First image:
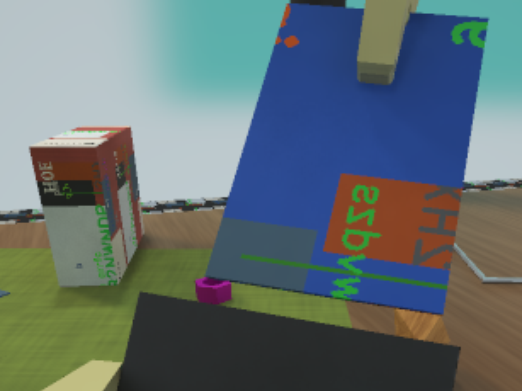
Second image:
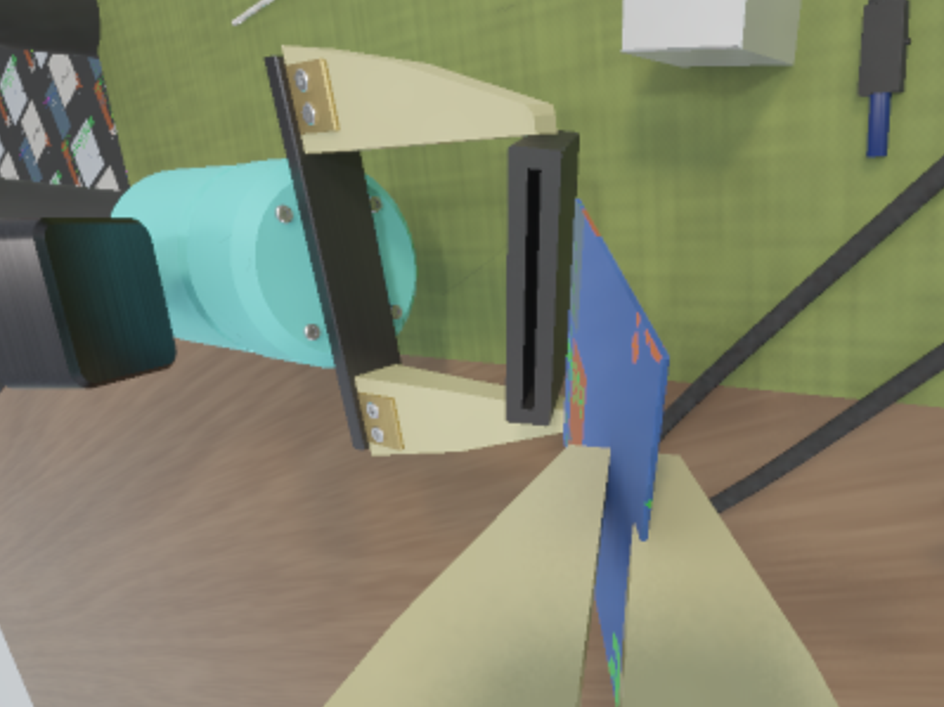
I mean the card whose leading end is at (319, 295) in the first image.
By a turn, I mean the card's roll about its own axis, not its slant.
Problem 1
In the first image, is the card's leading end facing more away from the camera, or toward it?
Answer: Toward

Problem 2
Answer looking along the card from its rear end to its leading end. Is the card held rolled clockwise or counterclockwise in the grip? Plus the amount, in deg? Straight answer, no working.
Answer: 0°
